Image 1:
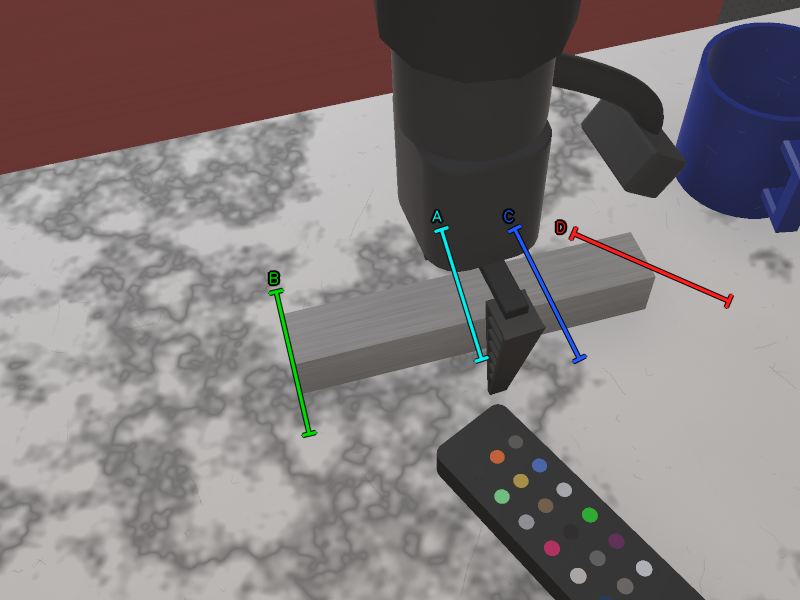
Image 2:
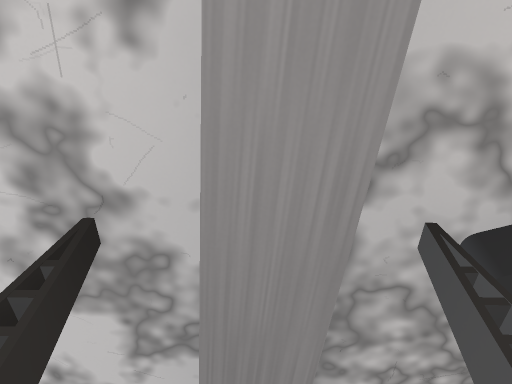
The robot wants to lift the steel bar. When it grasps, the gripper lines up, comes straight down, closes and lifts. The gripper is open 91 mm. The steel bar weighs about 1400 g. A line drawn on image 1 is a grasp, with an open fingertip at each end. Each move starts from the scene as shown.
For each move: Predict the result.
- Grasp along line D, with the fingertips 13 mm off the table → A finger catches its edge, and pushes it aside.
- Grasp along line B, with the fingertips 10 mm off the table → It swings in the fingers, since they grip too far from its center of mass.
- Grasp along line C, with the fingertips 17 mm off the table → It swings in the fingers, since they grip too far from its center of mass.
